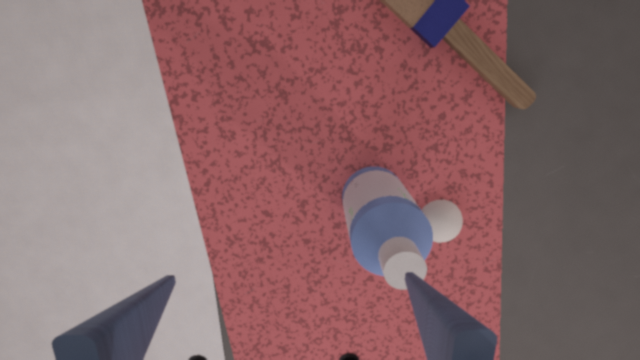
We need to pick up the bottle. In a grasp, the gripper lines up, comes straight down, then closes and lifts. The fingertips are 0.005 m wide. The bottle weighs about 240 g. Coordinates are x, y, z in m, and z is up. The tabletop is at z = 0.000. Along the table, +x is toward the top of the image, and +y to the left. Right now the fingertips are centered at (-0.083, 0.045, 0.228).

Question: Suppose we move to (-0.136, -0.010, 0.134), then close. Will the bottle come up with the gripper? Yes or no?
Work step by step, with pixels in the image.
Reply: Open fingertips: (319, 268) and (447, 266)
Their height above the table: 0.134 m
Way in: clear.
The fingers overlap it by 0.007 m from their tips.
Width at the pads: 0.028 m
Once gripped, the pads press on it head-on.
Weight: about 240 g
Center of mass: (382, 219), 0.001 m horizontally from the middle of where it's gripped
The pads can hold that.
Answer: Yes

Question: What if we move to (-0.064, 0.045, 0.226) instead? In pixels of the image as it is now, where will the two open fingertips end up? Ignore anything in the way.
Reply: (171, 229) and (407, 227)

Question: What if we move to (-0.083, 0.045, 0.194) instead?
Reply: (202, 237) and (387, 235)

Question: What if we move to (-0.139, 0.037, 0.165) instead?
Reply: (240, 301) and (386, 299)

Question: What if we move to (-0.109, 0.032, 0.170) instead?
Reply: (244, 259) and (400, 258)

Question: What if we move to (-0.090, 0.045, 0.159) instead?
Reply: (222, 220) and (374, 218)

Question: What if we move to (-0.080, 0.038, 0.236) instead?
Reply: (185, 286) and (431, 283)

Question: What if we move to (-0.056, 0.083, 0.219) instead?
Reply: (70, 201) and (301, 199)
